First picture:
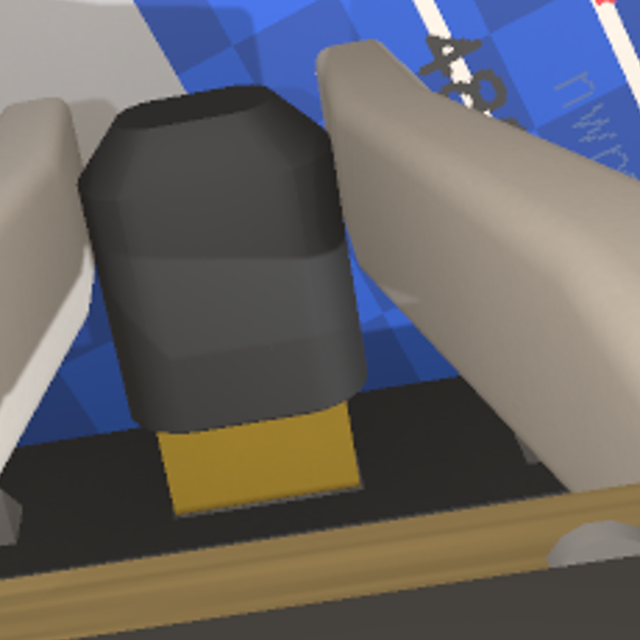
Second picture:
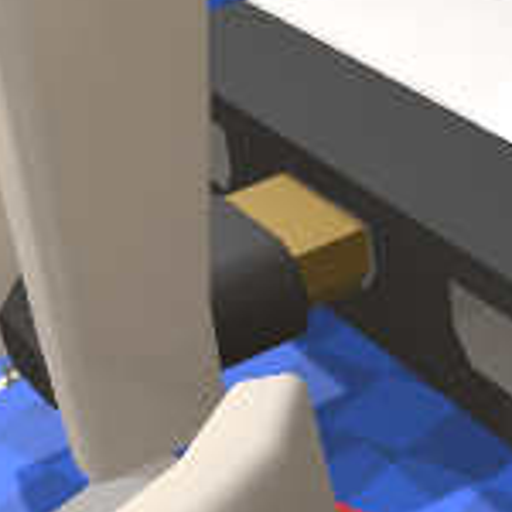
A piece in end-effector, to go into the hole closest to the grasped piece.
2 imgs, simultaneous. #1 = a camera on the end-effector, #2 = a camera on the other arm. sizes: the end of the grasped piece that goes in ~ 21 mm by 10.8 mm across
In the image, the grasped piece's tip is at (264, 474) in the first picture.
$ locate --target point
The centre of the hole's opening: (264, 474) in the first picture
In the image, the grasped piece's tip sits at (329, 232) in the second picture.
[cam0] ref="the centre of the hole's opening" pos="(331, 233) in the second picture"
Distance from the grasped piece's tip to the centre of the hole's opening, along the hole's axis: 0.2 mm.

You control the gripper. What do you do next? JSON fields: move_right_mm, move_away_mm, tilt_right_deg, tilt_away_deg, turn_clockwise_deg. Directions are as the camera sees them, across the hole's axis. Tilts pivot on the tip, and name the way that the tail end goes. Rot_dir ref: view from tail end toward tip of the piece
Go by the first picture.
{"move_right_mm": 0.1, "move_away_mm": 0.2, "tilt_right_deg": 0, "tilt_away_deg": 0, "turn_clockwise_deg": 0}
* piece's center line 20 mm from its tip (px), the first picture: (234, 323)
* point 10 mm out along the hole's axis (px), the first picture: (250, 401)
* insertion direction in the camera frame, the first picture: [0.19, 0.92, 0.35]
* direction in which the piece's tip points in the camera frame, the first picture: [0.19, 0.92, 0.35]
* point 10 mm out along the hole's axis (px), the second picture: (269, 259)
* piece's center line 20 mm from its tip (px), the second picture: (204, 285)
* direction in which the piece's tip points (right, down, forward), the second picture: [0.81, -0.41, 0.42]
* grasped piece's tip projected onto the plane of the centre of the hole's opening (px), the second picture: (331, 232)
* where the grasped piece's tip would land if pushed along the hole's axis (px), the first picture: (264, 475)

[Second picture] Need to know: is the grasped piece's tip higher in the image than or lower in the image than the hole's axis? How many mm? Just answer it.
0.2 mm higher
